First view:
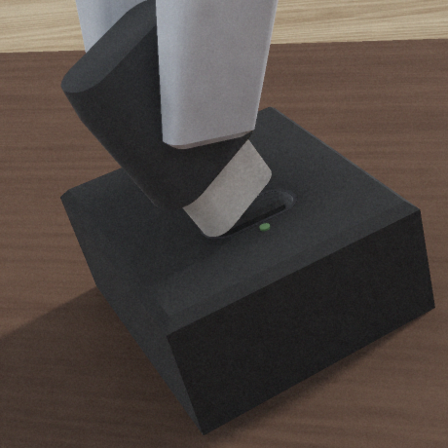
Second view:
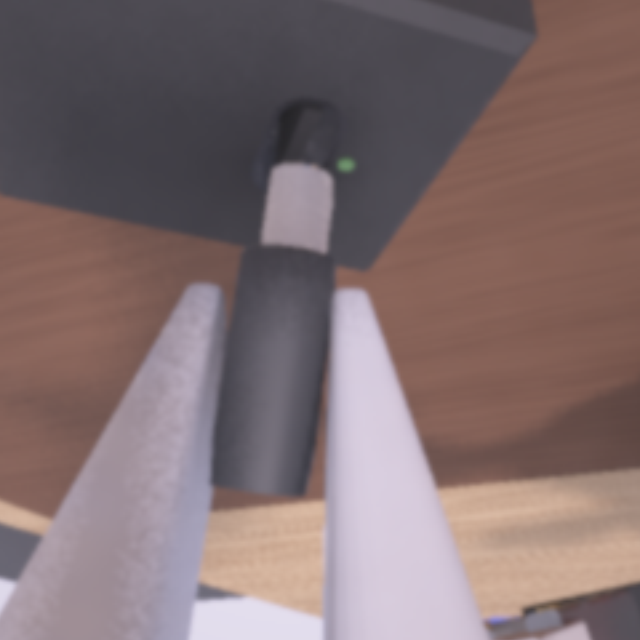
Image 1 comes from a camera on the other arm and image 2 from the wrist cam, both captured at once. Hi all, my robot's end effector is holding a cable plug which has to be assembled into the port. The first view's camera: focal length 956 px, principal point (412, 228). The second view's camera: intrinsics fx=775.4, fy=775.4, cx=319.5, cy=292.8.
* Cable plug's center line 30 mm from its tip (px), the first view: (146, 84)
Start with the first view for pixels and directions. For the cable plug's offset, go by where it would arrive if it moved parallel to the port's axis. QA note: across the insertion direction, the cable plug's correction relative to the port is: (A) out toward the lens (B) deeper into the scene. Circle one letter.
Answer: B
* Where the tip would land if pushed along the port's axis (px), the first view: (243, 221)
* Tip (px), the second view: (303, 189)
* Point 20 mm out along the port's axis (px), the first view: (223, 122)
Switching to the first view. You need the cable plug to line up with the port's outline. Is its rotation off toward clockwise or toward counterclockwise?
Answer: It's off toward counterclockwise.
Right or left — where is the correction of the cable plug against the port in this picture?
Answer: Right
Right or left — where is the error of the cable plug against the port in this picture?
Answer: Left
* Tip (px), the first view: (238, 201)
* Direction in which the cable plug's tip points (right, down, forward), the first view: [0.38, 0.63, 0.67]
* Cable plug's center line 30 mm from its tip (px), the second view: (271, 416)
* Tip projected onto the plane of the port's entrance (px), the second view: (304, 163)
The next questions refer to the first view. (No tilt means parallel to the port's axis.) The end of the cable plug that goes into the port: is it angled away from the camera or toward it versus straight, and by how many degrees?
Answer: Away from the camera, 6°
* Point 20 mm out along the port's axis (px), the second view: (289, 278)
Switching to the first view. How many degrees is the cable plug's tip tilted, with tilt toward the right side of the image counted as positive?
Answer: 18°
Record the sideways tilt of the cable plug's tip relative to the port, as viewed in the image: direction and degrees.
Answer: Right, 18°
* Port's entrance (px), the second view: (297, 151)
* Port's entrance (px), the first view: (249, 213)
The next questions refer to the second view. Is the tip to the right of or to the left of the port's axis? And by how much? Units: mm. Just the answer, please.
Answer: Right, 1.1 mm
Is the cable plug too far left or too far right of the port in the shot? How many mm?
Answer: Right, 1.1 mm
